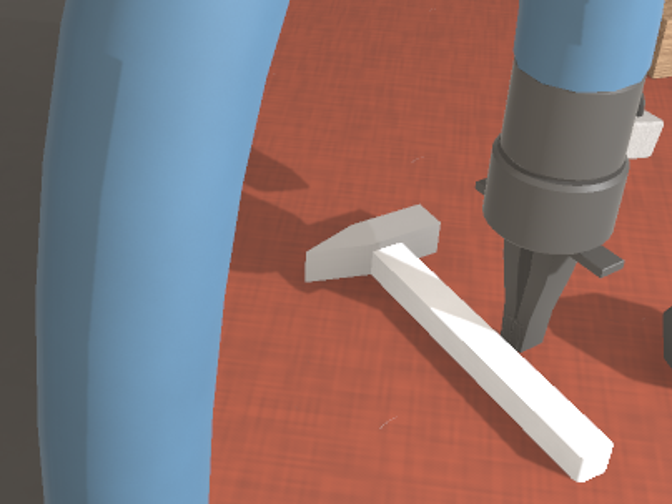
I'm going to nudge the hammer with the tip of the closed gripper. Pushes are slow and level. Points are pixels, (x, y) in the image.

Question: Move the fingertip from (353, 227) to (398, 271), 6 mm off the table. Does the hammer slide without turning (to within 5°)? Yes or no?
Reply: Yes
